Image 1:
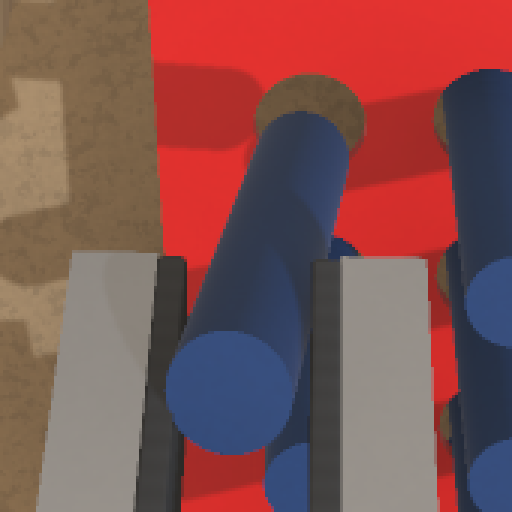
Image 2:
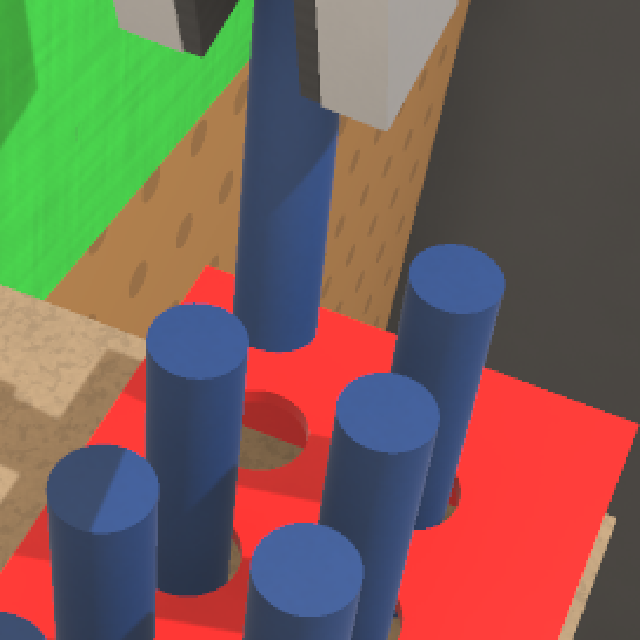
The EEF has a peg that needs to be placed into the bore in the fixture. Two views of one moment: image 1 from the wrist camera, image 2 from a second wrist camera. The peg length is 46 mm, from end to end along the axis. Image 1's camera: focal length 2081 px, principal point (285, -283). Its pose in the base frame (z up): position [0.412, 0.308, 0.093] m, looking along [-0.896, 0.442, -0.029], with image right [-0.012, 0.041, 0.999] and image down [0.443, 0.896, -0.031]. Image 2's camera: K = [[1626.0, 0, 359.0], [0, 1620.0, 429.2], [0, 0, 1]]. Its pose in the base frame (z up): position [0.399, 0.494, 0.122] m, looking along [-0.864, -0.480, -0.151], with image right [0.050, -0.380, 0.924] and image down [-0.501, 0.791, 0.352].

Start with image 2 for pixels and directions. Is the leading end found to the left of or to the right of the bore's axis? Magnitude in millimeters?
right, 0.6 mm
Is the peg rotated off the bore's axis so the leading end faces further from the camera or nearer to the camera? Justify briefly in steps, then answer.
If it were straight, the peg would be seen about 42° from end-on
It's seen about 54° from end-on
Its back end leans 54 - 42 = 12° further from the camera, so its leading end points nearer to the camera
=> nearer
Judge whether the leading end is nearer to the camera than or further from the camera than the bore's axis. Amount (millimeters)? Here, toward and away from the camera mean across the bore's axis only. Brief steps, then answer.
Image 2: leading end at (274, 326), bore at (257, 429)
Image 1: leading end at (302, 158), bore at (310, 124)
Let g be the gap along the axis, d the offset away from image 2's camera, and s the offset to the right in image 2
s ≈ 0.6 mm
In image 2 it looks 9.6 mm out along the axis: 0.63 g + 0.78 d = 9.6
In image 1 it looks 2.7 mm out along the axis: 0.47 g - 0.82 d - 0.33 s = 2.7
Solving: g = 11.5 mm, d = 3.0 mm
=> further, 3.0 mm
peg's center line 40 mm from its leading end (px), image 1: (241, 354)
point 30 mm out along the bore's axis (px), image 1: (307, 316)
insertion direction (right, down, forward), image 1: [0.02, -0.29, 0.96]
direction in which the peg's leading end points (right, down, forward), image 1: [0.11, -0.10, 0.99]
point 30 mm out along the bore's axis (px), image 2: (280, 203)
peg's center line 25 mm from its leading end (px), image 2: (296, 82)
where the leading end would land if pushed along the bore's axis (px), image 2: (265, 405)
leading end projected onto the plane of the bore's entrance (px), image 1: (303, 93)
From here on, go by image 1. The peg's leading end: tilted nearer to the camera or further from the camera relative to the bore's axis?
further
